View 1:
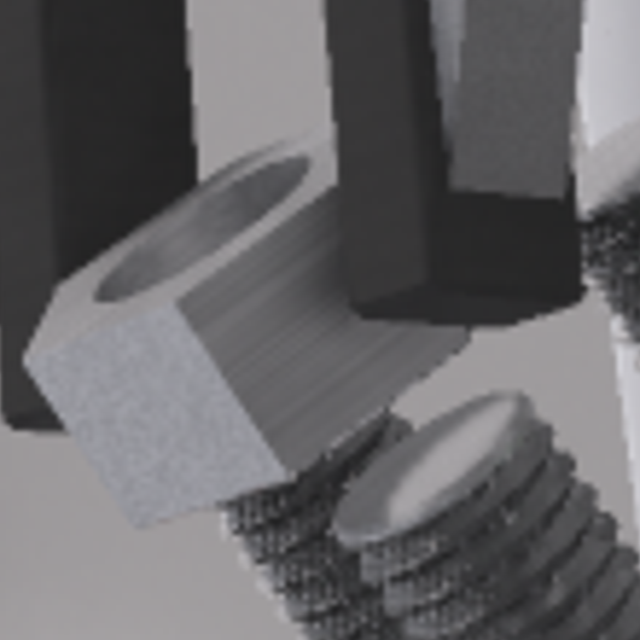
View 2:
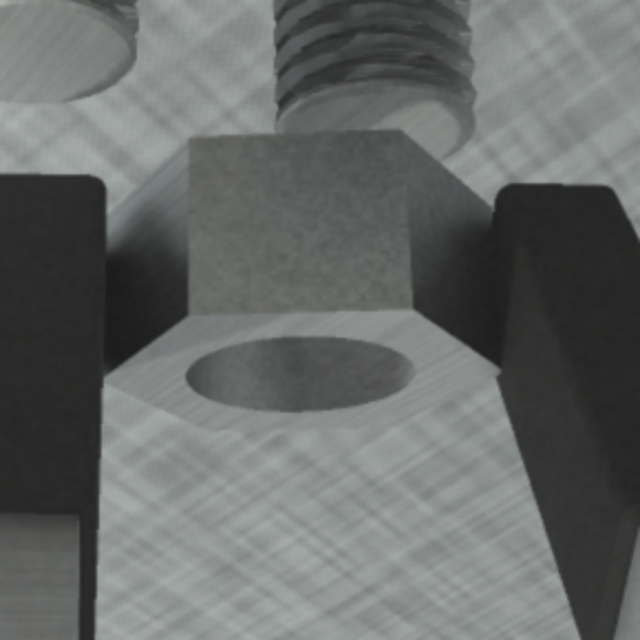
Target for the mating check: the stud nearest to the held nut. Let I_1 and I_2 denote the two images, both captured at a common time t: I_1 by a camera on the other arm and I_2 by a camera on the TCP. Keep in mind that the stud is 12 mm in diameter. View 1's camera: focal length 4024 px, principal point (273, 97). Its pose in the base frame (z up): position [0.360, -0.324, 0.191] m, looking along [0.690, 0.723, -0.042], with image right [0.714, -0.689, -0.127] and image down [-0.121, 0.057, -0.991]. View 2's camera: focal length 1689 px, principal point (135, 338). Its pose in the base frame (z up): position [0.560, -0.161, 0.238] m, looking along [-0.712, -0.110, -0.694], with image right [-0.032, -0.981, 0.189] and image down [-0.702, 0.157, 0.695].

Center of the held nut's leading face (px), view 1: (314, 398)
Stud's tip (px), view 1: (428, 459)
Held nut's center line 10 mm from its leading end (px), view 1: (205, 231)
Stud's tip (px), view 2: (375, 136)
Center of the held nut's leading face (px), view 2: (294, 208)
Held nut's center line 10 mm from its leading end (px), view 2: (299, 373)
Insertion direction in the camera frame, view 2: [0.01, -0.94, 0.33]
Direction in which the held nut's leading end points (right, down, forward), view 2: [0.01, -0.94, 0.35]
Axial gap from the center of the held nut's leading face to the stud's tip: 5 mm
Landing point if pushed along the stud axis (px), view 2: (293, 134)
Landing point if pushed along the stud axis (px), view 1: (367, 474)

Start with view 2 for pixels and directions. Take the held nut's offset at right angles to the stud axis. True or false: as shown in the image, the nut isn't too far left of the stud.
False

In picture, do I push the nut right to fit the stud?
Yes

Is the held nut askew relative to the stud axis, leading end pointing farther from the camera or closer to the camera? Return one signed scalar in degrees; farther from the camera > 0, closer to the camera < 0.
+1

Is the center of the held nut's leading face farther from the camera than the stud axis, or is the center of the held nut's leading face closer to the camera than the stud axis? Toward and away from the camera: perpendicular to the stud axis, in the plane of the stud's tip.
Closer

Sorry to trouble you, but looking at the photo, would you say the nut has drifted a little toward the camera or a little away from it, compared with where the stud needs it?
toward
